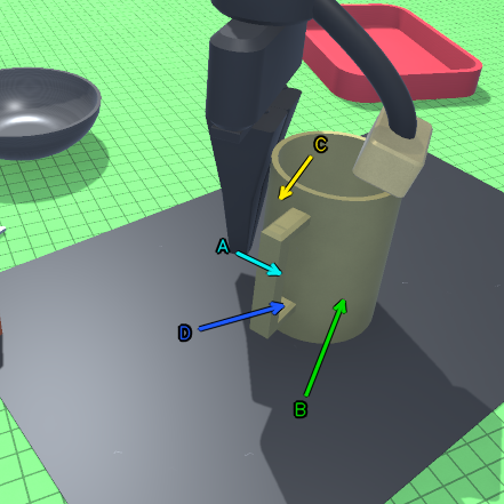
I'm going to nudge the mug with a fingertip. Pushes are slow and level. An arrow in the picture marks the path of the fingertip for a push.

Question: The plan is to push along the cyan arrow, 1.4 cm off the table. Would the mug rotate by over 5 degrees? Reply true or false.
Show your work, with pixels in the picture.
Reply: The push goes from (237, 253) to (279, 273).
In the picture, it goes mostly right.
The center of mass is at (318, 249). Projected to the push's height, it's at (311, 288).
The push's line passes through the center of mass.
Pushing right, through the center of mass, slides it with almost no turn.
Answer: false
